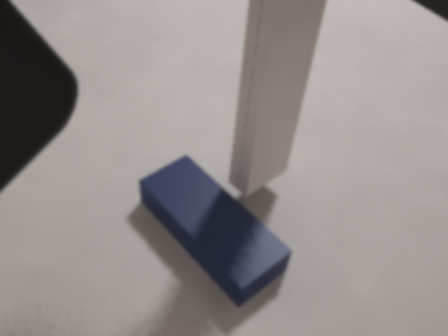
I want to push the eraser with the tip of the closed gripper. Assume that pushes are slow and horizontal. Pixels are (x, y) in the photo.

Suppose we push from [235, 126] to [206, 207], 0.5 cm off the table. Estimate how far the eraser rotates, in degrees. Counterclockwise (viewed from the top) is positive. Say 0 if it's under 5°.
25
